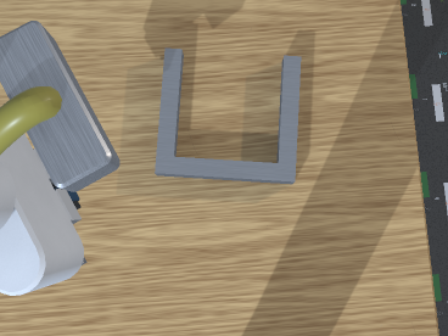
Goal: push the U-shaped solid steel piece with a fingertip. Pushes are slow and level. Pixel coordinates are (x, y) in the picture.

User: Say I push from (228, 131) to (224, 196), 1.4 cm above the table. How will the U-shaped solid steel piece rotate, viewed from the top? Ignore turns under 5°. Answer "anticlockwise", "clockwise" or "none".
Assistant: none

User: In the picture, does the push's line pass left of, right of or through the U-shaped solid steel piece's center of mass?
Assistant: Through it
